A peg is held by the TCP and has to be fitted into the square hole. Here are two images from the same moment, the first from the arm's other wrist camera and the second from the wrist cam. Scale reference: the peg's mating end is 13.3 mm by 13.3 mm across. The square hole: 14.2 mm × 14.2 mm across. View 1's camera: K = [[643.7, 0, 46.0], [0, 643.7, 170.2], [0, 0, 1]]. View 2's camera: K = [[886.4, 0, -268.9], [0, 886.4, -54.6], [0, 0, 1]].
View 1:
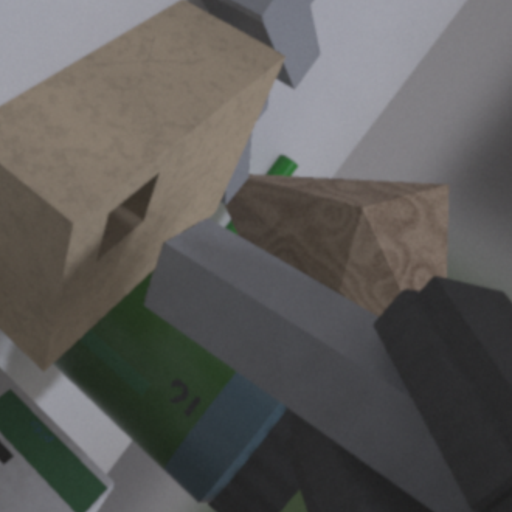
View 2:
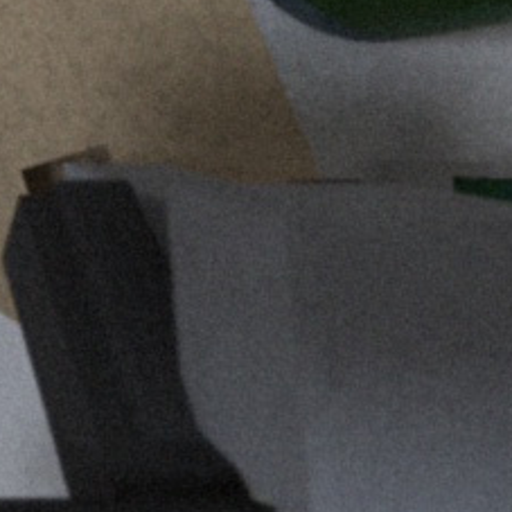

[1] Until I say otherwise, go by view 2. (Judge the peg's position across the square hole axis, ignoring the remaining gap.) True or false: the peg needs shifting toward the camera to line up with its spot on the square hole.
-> True

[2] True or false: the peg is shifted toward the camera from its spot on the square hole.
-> False

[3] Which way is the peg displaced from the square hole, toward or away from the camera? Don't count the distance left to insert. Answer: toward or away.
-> away

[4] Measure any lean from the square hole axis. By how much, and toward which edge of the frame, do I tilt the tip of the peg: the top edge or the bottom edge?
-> 5° toward the bottom edge

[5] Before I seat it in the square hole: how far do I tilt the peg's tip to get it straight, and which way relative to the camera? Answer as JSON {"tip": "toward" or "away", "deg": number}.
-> {"tip": "toward", "deg": 8}

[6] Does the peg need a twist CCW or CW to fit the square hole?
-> It needs a 16° twist CCW.

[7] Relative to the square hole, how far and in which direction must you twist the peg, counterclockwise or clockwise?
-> Twist it 16° counterclockwise.
